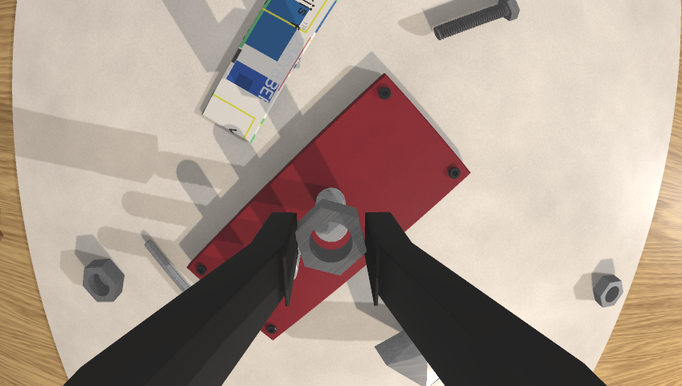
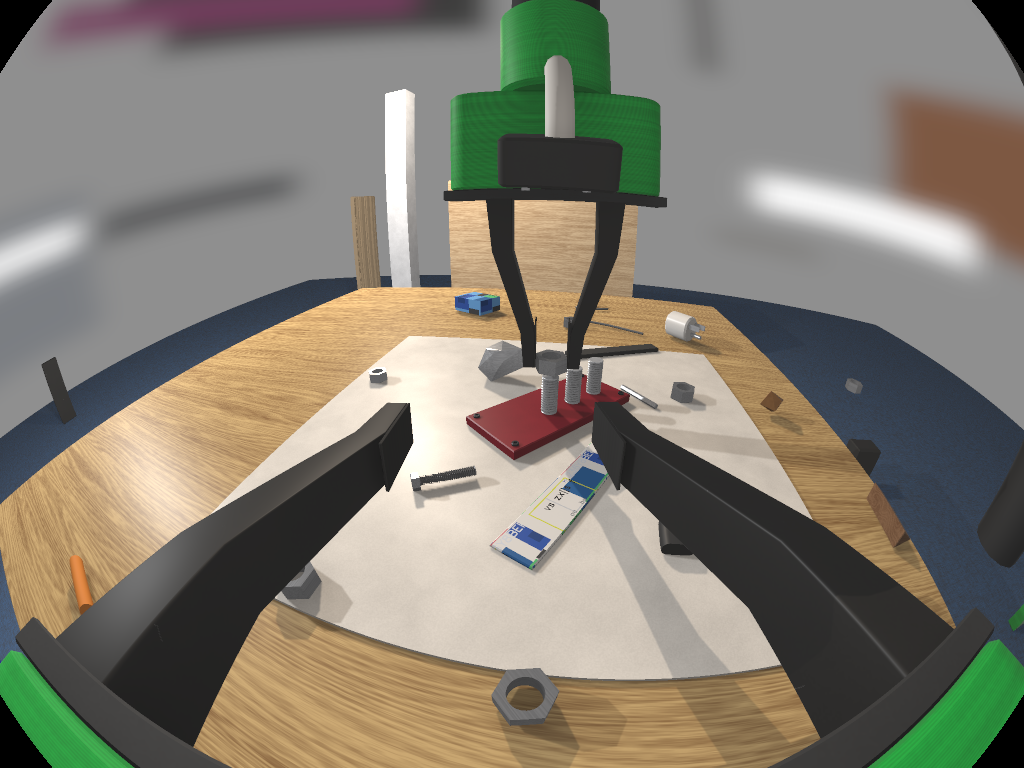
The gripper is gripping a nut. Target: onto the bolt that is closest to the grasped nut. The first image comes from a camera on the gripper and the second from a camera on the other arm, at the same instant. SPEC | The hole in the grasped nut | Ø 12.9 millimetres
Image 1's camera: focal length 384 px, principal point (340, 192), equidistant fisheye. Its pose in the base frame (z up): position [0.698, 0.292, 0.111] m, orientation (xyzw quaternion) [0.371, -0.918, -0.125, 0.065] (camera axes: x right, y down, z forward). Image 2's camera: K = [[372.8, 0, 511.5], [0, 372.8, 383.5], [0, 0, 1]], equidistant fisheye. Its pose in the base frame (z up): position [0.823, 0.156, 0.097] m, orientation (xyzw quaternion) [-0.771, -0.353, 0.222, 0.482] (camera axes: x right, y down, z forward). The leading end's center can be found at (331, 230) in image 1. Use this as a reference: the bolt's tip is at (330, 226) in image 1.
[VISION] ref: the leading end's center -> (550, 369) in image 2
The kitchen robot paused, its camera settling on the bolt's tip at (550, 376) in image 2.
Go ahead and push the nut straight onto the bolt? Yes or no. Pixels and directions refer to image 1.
Yes. It's lined up and straight, so push it straight on.
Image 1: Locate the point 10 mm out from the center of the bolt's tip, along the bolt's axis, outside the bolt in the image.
(330, 237)
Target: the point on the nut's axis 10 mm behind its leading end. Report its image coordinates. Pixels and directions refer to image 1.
(330, 242)
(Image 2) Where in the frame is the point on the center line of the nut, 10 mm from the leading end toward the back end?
(551, 355)
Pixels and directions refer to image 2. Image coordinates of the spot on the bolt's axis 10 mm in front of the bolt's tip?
(551, 362)
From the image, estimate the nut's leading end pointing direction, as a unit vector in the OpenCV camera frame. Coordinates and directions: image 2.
[-0.01, 0.88, 0.47]
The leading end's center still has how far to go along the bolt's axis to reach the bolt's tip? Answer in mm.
5 mm
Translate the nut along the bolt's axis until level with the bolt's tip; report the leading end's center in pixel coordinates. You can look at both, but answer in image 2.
(550, 376)
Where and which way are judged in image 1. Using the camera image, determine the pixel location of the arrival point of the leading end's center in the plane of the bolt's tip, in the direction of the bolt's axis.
(331, 225)
